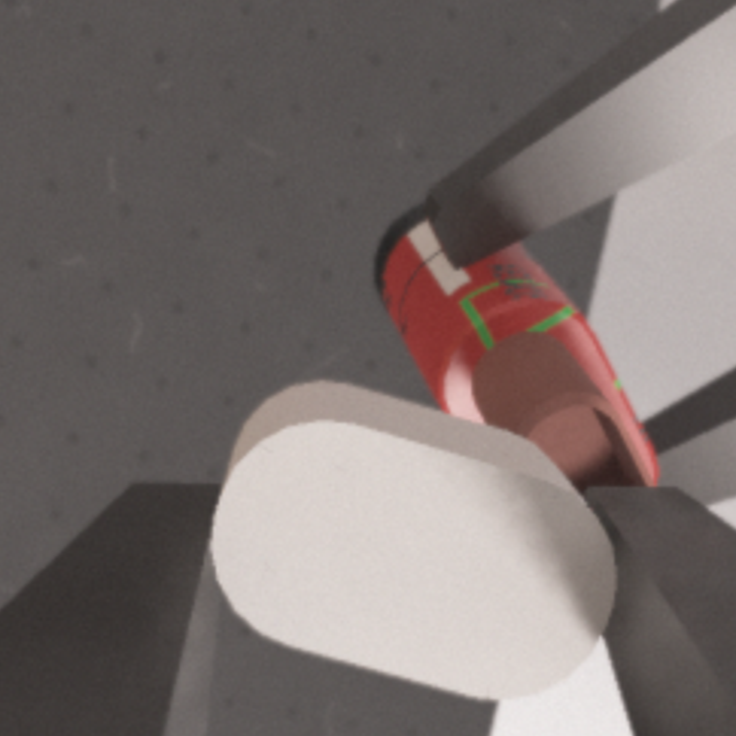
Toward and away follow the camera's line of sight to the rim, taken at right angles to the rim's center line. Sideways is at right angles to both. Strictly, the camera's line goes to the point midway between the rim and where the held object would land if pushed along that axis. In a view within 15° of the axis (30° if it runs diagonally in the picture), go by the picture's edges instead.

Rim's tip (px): (599, 505)
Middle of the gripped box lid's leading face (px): (399, 501)
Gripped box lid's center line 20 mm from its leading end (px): (413, 554)
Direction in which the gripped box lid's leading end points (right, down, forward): [-0.03, -0.23, 0.97]
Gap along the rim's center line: 0.59 cm
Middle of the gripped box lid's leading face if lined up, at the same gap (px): (617, 531)
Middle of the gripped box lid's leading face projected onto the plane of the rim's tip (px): (388, 475)
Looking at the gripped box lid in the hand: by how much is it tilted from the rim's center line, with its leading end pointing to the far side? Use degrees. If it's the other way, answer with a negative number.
14
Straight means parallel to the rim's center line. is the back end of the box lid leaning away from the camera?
no
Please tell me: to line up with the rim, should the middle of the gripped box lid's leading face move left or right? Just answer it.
Right
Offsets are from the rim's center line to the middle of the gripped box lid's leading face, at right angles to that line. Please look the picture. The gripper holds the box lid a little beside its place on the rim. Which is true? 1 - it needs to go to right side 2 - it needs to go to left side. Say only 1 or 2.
1
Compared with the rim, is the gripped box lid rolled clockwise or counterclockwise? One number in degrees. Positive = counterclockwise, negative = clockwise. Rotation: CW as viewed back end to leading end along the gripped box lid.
44
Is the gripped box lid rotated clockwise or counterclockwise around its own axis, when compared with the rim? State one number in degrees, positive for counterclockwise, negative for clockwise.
44
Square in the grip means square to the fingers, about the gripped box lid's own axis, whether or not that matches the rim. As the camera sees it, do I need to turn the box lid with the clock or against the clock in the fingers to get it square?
against
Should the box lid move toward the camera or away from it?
away
